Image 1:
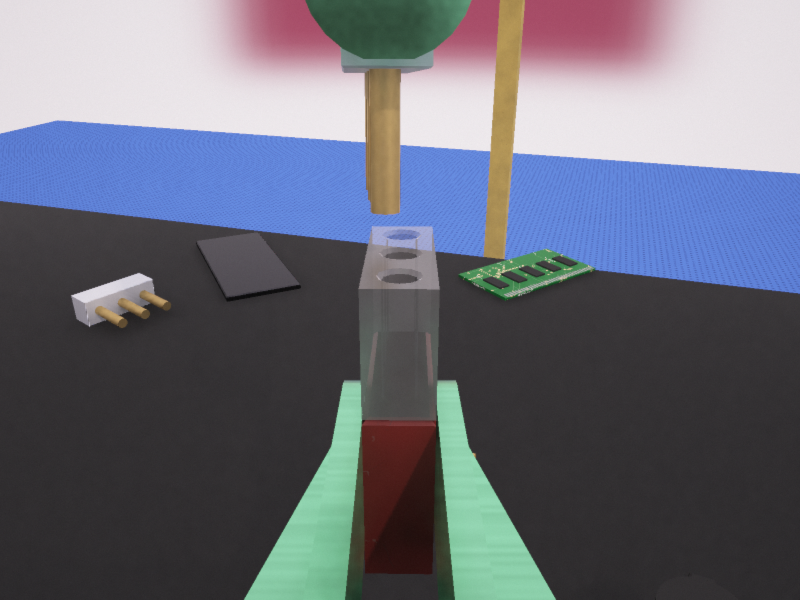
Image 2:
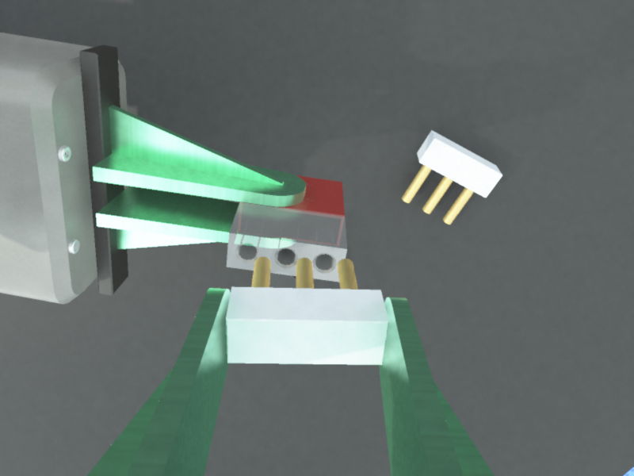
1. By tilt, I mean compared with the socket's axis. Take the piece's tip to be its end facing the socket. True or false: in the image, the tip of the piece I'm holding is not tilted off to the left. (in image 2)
False

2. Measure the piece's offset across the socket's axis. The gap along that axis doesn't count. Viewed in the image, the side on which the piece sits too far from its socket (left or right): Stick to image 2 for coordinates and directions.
Right

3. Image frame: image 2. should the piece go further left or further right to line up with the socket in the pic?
further left

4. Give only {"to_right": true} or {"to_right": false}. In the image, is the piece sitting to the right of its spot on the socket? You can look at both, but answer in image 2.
{"to_right": true}

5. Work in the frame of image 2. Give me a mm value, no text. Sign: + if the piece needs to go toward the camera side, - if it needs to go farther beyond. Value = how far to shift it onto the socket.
-3.4

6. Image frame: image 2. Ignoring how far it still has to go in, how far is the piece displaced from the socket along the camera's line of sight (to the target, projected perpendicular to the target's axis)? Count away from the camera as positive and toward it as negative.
-3.4 mm

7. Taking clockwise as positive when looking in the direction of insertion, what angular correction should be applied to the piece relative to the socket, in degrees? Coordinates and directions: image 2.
5°

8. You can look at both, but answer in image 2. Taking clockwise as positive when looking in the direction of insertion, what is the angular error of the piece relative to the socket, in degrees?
-5°
